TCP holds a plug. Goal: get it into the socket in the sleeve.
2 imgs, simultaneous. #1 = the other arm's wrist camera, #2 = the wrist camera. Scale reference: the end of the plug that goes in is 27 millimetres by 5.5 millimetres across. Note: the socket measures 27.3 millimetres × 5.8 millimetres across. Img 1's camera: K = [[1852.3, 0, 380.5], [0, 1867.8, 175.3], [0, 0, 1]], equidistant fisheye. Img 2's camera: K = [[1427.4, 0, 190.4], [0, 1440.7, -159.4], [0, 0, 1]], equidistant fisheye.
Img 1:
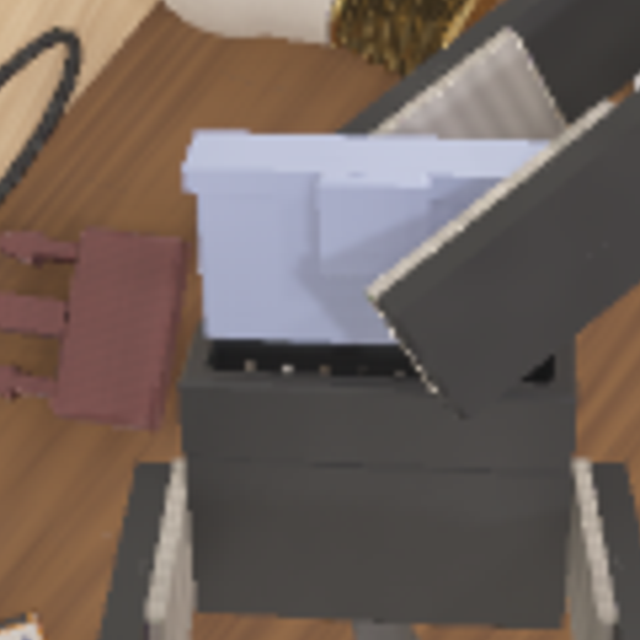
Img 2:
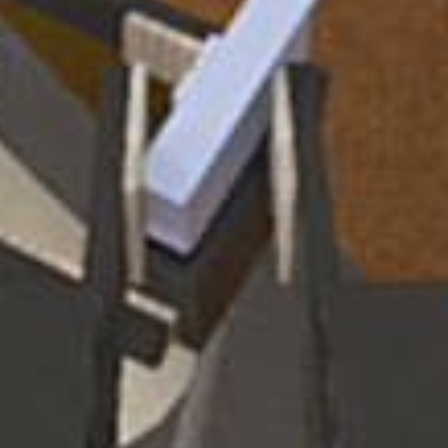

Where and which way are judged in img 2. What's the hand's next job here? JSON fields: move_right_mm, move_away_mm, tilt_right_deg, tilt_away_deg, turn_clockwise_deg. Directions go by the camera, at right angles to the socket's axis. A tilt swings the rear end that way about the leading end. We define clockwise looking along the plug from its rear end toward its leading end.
{"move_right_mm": 0.0, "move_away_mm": 0.0, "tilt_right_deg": 0, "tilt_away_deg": 0, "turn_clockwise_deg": 0}

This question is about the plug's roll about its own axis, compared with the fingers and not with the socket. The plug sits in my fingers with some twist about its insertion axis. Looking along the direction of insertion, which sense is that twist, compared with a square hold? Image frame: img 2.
Clockwise

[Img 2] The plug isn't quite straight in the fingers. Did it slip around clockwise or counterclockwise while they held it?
It slipped around clockwise, 30 degrees.
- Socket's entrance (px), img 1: (380, 356)
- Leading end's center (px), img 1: (380, 327)
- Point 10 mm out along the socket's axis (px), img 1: (379, 245)
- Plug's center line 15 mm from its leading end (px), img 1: (378, 155)
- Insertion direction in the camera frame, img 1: [0.01, 0.89, 0.47]
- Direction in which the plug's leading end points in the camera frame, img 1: [0.01, 0.89, 0.46]
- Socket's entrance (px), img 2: (228, 157)
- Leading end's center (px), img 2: (228, 146)
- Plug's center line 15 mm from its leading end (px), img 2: (228, 80)
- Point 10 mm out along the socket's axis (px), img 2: (228, 115)
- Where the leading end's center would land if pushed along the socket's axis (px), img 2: (228, 156)
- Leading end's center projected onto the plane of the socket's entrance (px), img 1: (380, 356)
